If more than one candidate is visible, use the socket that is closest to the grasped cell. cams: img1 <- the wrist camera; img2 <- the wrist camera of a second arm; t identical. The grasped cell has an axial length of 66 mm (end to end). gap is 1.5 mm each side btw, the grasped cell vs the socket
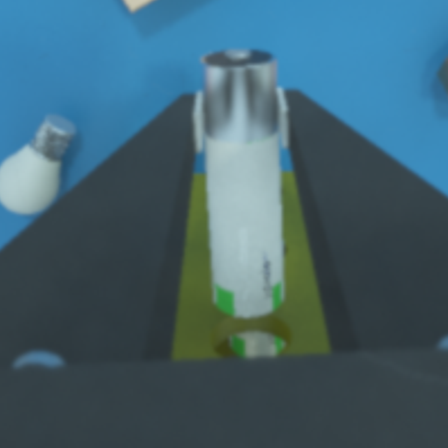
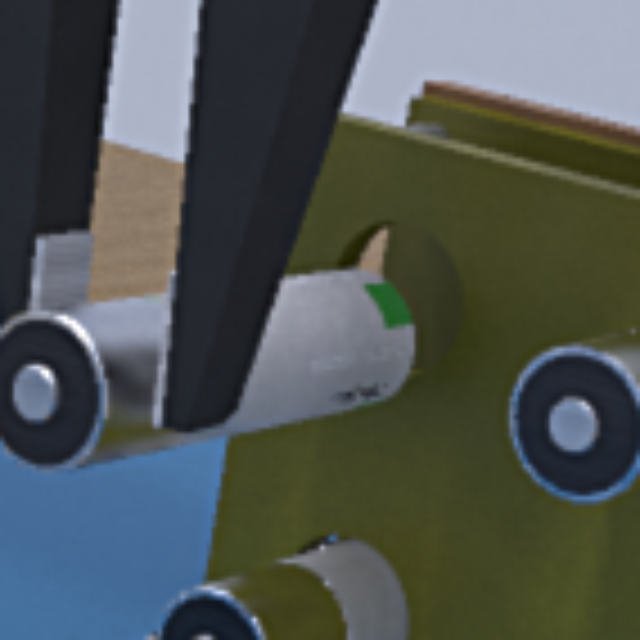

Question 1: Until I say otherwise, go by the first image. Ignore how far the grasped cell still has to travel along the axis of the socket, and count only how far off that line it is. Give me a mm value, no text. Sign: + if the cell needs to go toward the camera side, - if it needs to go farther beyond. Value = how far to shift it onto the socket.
4.3
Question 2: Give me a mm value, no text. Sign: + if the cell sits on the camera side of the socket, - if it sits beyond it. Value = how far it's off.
-4.3
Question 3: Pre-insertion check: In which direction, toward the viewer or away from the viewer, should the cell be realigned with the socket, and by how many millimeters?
Toward the viewer, 4.3 mm
